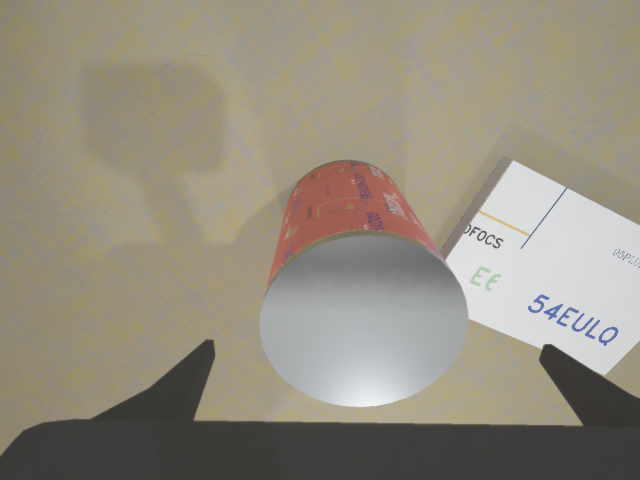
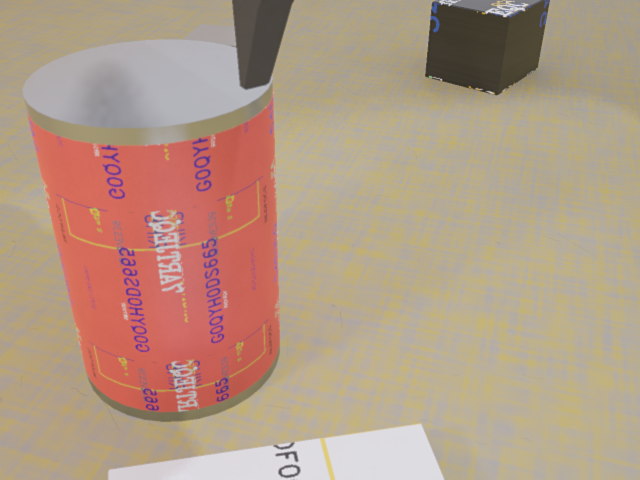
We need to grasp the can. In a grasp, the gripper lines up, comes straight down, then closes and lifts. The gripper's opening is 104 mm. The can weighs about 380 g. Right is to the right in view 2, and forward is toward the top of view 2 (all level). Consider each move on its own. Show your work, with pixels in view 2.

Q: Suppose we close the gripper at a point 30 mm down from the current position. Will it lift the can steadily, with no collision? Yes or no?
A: Open fingertips: [109, 77] and [257, 192]
Their height above the table: 94 mm
Way in: clear.
The fingers overlap it by 16 mm from their tips.
Width at the pads: 73 mm
Once gripped, the pads press on it head-on.
Weight: about 380 g
Center of mass: [170, 230], 4 mm horizontally from the middle of where it's gripped
The pads can hold that.
Answer: Yes

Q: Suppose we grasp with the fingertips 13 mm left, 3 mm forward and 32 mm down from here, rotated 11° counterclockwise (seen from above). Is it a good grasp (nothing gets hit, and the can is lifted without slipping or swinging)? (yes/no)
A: Open fingertips: [50, 85] and [239, 182]
Their height above the table: 92 mm
Way in: clear.
The fingers overlap it by 18 mm from their tips.
Width at the pads: 73 mm
Once gripped, the pads press on it head-on.
Weight: about 380 g
Center of mass: [170, 230], 4 mm horizontally from the middle of where it's gripped
The pads can hold that.
Answer: yes

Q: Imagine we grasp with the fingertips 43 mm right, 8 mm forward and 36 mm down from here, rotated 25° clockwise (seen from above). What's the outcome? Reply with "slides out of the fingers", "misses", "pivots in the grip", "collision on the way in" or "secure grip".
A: Open fingertips: [286, 78] and [340, 214]
Their height above the table: 88 mm
Way in: clear.
Between the pads: nothing. They close 8 mm to the side of it.
Answer: misses

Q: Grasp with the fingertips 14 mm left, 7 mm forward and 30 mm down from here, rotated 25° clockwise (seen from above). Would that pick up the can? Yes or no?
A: Open fingertips: [137, 63] and [125, 195]
Their height above the table: 94 mm
Way in: clear.
The fingers overlap it by 16 mm from their tips.
Width at the pads: 72 mm
Once gripped, the pads press on it about 10° from head-on.
Weight: about 380 g
Center of mass: [170, 230], 8 mm horizontally from the middle of where it's gripped
The pads can hold that.
Answer: Yes
